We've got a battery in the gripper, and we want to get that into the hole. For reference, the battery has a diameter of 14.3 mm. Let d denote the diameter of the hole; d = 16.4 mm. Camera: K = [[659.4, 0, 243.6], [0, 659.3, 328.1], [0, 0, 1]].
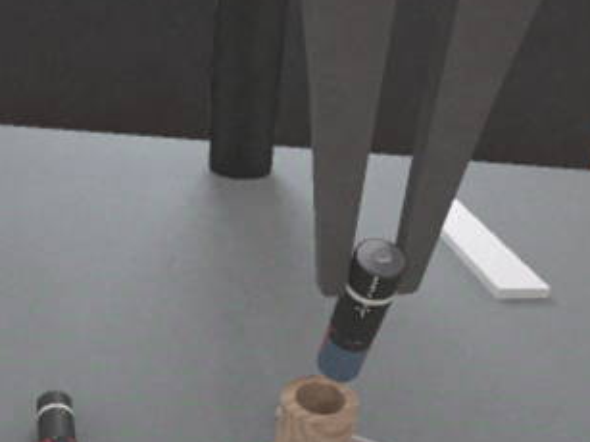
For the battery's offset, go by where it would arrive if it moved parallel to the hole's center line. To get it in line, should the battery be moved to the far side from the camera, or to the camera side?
To the camera side, 6.6 mm.
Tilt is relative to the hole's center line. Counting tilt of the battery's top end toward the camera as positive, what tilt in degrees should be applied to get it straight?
-19°
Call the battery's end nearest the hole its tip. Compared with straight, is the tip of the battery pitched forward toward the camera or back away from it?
The tip is pitched back away from the camera.
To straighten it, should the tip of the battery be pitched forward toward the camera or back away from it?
The tip should be pitched forward toward the camera.
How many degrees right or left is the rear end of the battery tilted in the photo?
7° right.
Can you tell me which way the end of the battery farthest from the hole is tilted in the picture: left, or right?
Right
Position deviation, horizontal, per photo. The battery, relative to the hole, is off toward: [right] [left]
Right
